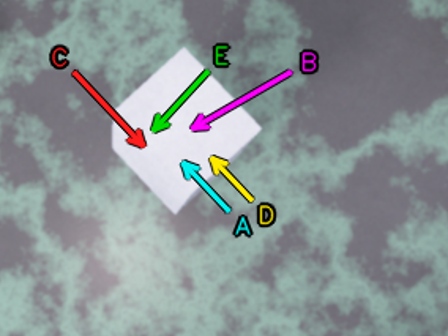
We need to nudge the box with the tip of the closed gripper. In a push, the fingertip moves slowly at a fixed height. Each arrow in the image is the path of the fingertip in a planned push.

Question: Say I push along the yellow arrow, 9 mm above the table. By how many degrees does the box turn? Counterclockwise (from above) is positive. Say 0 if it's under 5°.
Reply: 17
